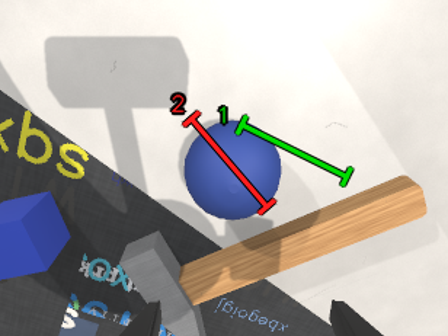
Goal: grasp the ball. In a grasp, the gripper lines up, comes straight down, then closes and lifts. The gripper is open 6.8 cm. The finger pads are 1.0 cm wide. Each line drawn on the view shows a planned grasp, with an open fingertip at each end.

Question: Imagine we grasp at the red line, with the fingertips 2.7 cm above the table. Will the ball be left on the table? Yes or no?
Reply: No
